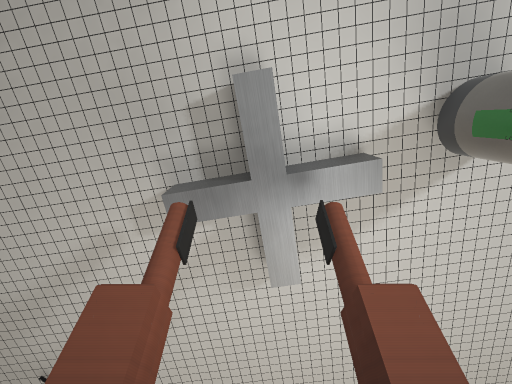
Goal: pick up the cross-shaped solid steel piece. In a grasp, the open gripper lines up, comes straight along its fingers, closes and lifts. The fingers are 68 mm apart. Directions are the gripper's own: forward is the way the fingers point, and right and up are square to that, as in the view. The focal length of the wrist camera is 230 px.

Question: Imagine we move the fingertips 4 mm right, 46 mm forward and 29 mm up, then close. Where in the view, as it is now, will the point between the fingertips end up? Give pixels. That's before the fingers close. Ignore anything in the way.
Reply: (261, 122)

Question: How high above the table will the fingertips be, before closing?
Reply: 20 mm

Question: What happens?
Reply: It swings in the fingers, since they grip too far from its center of mass.
